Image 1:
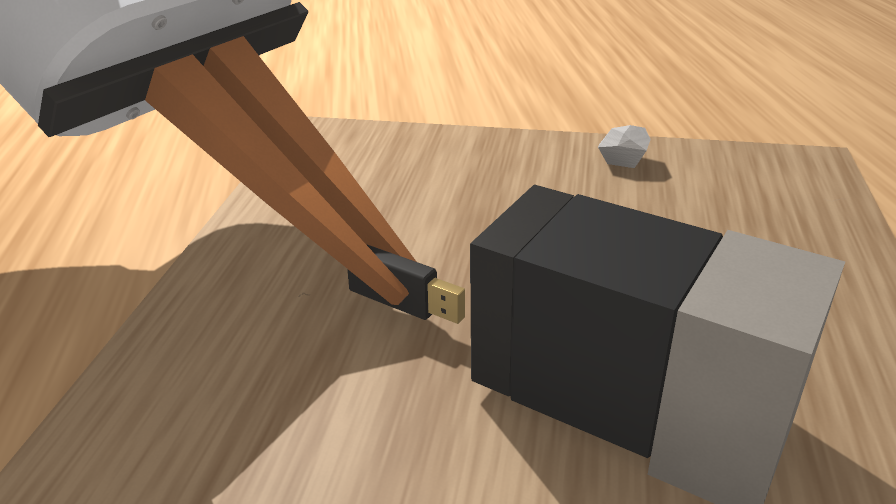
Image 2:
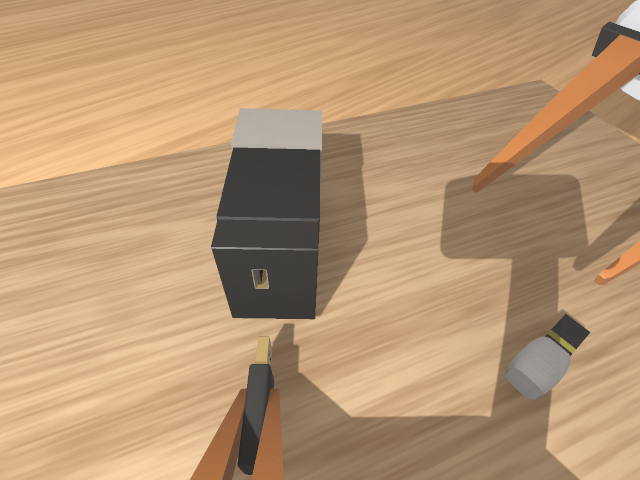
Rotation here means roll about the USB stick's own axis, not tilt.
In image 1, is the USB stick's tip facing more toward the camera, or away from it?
Toward
